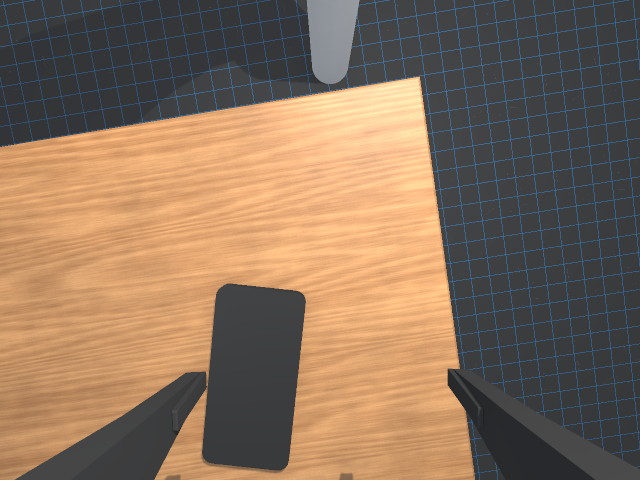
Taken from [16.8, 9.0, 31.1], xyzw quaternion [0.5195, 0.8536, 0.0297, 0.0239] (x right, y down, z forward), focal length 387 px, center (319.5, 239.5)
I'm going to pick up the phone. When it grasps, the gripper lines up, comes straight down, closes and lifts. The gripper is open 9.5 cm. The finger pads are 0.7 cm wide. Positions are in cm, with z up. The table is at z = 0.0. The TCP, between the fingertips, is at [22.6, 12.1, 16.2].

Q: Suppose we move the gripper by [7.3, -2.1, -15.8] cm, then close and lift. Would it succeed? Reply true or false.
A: true
